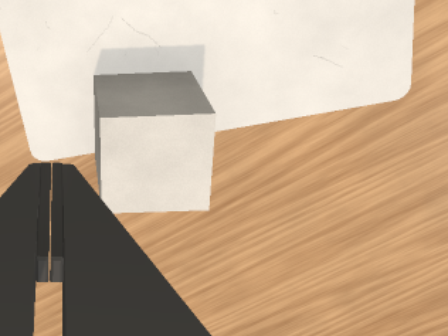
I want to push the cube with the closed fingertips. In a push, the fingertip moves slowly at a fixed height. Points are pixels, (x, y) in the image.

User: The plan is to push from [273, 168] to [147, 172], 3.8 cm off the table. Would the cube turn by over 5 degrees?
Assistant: Yes.
